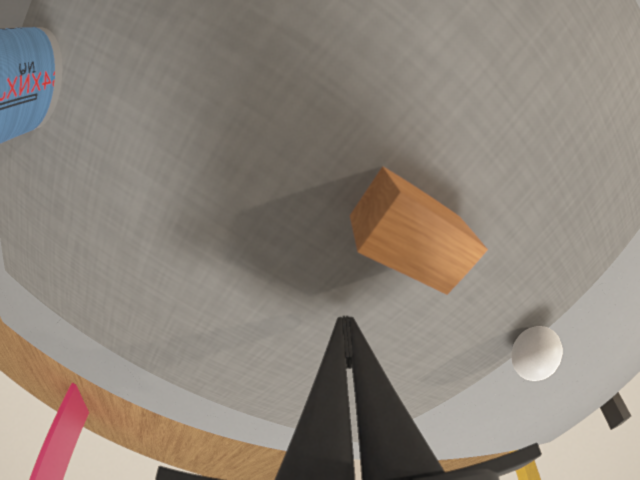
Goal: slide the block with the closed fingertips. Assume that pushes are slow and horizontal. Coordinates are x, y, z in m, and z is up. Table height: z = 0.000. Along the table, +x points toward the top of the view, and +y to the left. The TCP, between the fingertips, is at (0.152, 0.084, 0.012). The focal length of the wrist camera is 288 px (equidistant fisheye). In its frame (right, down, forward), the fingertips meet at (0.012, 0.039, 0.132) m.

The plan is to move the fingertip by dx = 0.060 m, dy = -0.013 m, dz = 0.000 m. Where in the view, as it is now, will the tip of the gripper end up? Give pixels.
(389, 205)

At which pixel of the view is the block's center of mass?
(417, 231)

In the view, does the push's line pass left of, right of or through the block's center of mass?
Left of it

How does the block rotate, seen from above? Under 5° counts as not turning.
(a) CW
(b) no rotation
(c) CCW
a
